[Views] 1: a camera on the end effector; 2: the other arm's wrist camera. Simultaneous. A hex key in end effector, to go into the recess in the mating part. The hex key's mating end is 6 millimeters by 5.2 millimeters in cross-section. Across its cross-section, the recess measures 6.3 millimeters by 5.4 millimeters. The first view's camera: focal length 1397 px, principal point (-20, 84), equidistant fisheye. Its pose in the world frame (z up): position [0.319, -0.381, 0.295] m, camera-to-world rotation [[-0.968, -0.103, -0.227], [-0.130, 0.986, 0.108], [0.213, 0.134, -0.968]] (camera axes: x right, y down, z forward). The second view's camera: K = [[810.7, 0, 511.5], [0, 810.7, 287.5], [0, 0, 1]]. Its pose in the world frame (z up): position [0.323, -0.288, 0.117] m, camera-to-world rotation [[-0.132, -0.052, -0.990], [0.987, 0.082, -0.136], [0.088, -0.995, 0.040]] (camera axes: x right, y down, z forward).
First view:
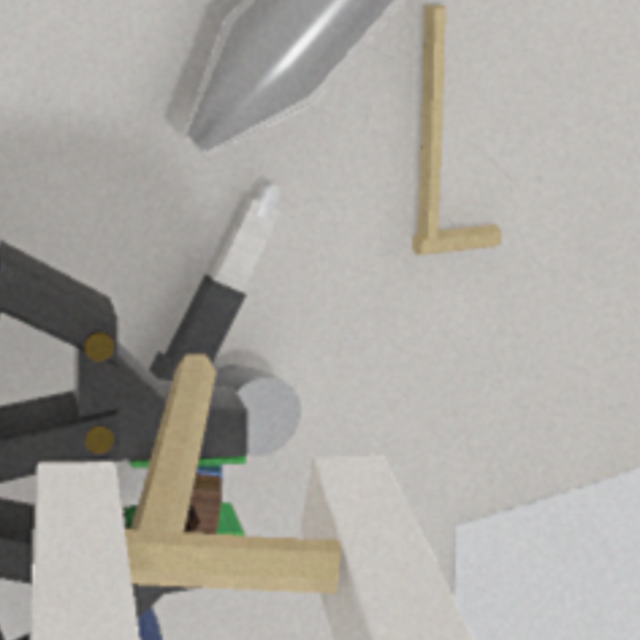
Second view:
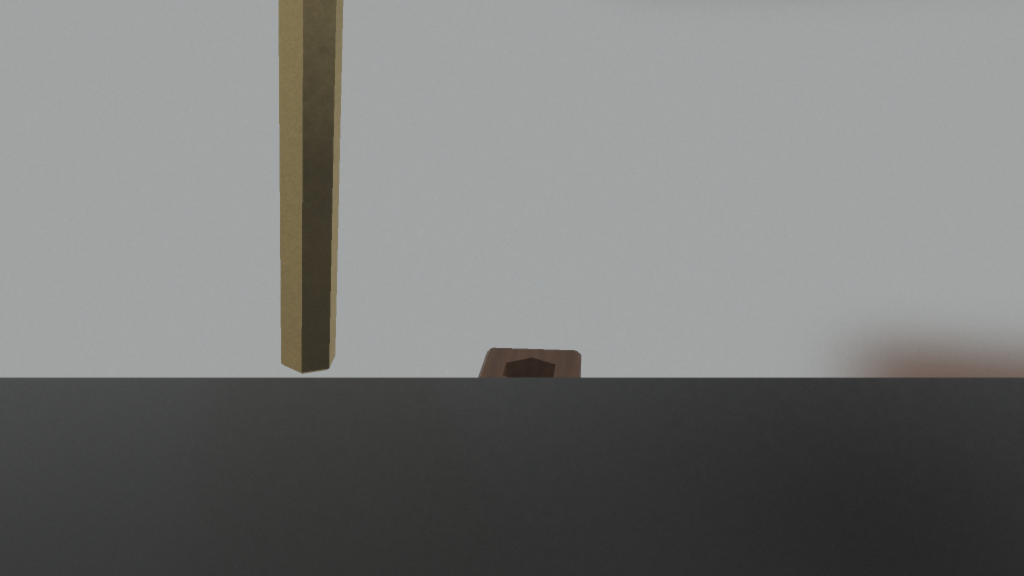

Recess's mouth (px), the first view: (180, 520)
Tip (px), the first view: (195, 370)
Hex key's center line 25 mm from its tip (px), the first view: (180, 436)
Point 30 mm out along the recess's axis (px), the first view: (170, 595)
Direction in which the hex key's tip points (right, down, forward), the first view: [0.23, -0.16, 0.96]
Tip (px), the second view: (308, 362)
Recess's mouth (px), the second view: (529, 369)
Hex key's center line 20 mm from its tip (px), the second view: (309, 186)
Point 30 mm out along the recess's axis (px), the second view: (525, 83)
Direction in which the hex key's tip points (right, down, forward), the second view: [-0.11, 0.91, 0.39]
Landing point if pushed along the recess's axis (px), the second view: (309, 366)
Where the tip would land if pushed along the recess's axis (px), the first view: (196, 369)
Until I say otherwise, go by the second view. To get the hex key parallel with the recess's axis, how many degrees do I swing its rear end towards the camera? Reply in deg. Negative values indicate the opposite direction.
-4
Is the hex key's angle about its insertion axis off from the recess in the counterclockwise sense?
Yes.
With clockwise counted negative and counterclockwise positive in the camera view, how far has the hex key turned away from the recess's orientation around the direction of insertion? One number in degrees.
+6°
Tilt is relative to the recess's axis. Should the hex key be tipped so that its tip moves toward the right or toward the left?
Its tip should move toward the right.
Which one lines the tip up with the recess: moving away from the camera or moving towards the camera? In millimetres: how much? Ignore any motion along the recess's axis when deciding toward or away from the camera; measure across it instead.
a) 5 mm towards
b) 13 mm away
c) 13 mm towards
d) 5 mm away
a
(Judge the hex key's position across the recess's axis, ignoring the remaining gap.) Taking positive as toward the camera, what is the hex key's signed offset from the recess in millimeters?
-5 mm
